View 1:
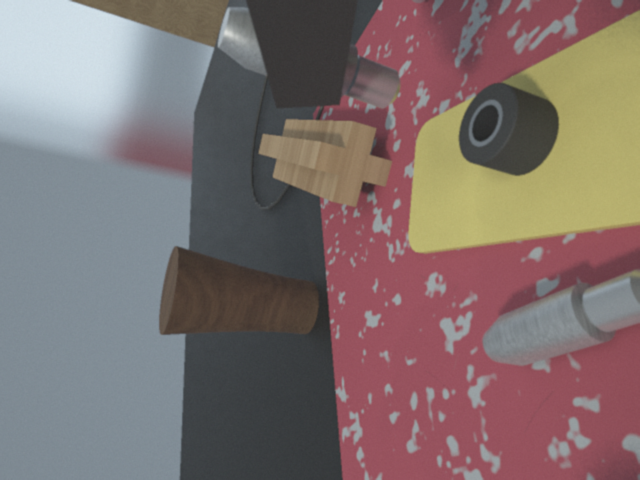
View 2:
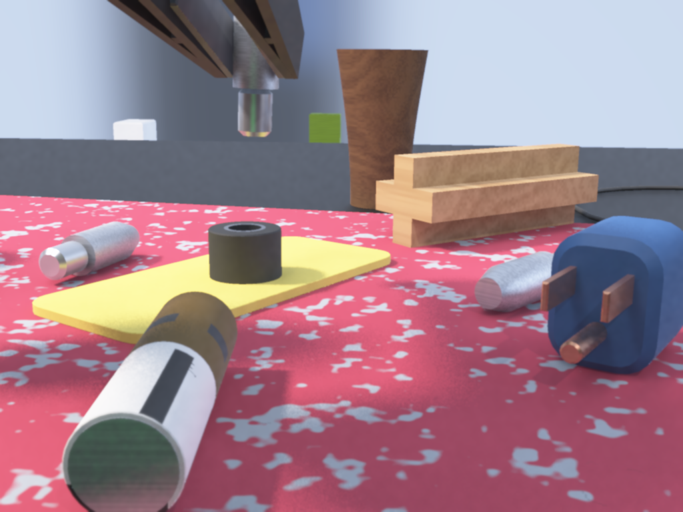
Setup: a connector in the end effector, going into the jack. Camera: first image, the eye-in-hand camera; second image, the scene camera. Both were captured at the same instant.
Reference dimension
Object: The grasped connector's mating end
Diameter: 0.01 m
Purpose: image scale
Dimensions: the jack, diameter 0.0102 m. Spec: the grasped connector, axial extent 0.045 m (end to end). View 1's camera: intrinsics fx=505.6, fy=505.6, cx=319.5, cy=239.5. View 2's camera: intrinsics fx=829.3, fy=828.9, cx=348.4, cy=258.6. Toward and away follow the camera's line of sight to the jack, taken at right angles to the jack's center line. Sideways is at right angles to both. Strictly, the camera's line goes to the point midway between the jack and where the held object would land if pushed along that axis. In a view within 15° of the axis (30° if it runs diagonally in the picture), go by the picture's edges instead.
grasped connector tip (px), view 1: [393, 90]
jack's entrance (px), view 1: [485, 123]
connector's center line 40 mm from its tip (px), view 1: [243, 34]
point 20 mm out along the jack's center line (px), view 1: [424, 103]
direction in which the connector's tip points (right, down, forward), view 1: [0.90, 0.21, 0.38]
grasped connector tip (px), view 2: [254, 135]
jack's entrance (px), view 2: [244, 227]
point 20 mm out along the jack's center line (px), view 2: [243, 162]
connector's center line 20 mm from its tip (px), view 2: [256, 67]
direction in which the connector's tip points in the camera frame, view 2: [-0.05, 0.97, 0.24]
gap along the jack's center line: 28.0 mm
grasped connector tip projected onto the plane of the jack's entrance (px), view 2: [256, 227]
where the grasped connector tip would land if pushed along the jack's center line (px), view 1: [478, 119]

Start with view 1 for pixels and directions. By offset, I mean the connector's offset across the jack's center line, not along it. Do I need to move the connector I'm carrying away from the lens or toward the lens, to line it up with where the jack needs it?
I need to move it toward the lens.

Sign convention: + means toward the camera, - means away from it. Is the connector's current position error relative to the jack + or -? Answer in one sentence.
The error is -.

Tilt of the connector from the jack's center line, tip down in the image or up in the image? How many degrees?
down, 2 degrees

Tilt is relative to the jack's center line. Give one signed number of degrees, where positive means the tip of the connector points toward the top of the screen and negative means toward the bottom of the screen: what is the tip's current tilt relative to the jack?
-2

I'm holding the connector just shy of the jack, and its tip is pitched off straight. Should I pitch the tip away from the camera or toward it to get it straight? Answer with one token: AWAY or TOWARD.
AWAY

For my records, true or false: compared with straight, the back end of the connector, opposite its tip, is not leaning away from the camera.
False

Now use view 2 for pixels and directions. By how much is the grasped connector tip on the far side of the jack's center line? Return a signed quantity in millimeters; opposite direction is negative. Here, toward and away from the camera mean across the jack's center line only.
0.7

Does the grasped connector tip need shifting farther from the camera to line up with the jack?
no
